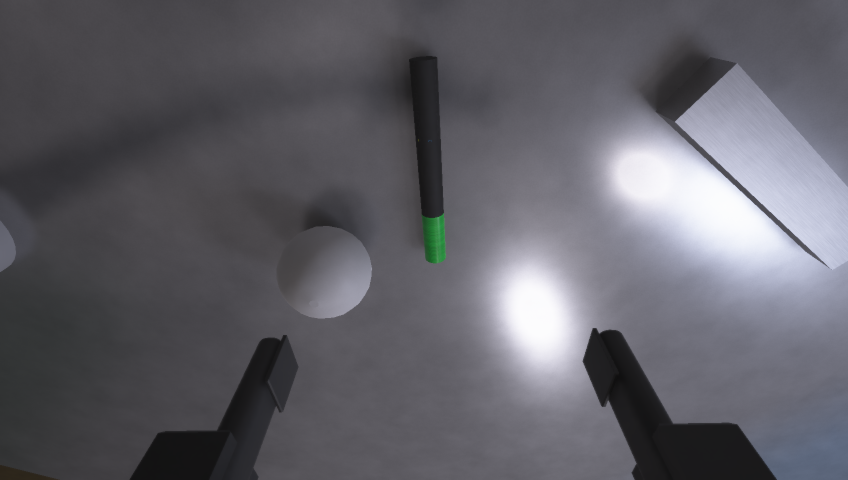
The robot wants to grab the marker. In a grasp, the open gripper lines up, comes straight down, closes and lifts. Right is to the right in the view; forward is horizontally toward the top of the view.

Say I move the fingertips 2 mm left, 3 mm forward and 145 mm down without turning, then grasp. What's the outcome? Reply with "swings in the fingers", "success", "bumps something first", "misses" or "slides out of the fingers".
success

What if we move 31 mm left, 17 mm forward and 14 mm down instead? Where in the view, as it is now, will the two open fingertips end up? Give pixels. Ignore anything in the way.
[209, 287] and [496, 280]

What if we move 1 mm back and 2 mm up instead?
[292, 358] and [588, 352]
